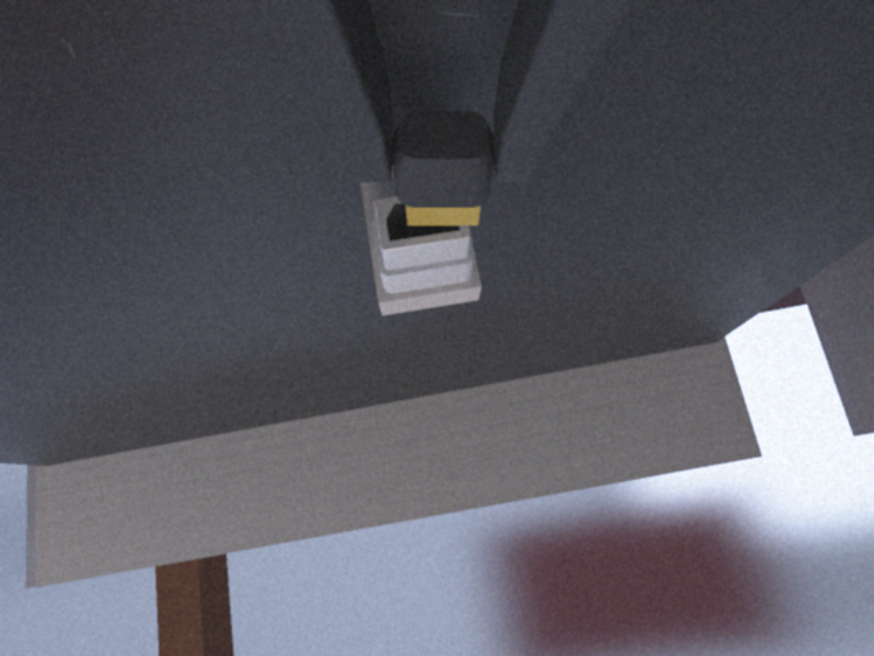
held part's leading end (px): (443, 209)
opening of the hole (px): (421, 218)
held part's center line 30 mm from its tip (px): (443, 151)
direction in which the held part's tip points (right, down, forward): [0.00, 0.33, 0.94]
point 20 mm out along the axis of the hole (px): (420, 186)
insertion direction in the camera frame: [-0.01, 0.28, 0.96]
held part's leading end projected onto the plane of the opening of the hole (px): (443, 212)
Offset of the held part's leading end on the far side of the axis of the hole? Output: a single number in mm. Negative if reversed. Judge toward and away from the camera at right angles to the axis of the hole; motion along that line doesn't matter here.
+1.9
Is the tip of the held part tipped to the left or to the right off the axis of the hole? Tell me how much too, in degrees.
0°
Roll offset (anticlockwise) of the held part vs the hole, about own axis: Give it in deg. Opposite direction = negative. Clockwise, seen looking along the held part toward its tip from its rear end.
-10
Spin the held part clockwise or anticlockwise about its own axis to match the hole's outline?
anticlockwise
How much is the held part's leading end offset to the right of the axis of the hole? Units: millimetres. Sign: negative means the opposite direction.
+6.7
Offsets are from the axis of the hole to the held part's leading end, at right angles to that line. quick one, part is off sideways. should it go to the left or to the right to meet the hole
to the left
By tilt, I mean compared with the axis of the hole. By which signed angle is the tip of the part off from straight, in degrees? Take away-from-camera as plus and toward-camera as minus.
-3°
